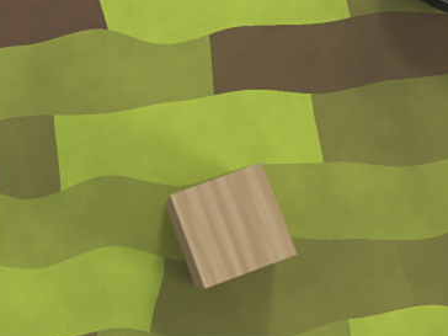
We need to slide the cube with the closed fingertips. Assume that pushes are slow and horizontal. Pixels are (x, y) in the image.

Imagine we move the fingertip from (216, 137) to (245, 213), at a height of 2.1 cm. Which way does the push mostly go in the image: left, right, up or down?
down

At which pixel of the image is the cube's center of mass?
(226, 227)

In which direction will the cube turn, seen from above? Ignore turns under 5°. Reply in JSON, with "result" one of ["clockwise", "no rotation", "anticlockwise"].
{"result": "clockwise"}
